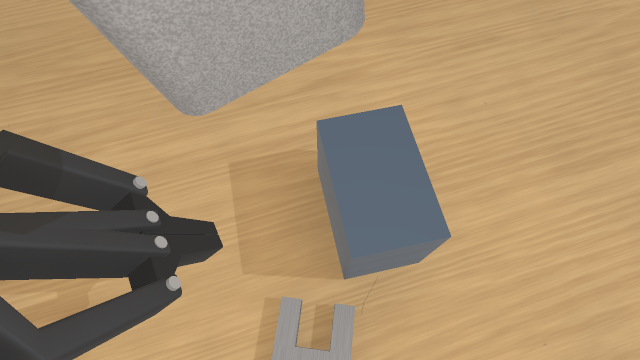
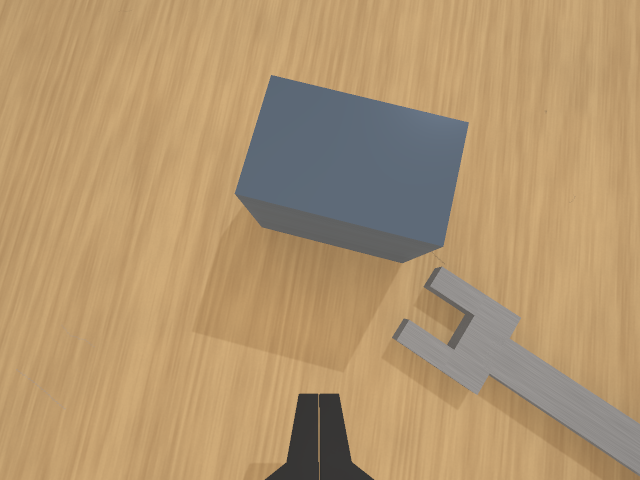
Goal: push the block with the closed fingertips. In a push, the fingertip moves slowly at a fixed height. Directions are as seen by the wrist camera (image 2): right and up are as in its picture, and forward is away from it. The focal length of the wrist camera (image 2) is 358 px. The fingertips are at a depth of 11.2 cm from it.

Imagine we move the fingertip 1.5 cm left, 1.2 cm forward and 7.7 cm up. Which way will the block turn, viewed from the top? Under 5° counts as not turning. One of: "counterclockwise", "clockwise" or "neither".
clockwise

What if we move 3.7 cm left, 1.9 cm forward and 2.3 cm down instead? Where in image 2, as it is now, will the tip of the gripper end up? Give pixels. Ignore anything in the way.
(218, 447)

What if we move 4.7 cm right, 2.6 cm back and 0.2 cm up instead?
(515, 450)

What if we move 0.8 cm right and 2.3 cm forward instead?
(339, 379)

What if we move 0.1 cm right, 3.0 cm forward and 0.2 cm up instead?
(321, 368)

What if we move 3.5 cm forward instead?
(319, 368)
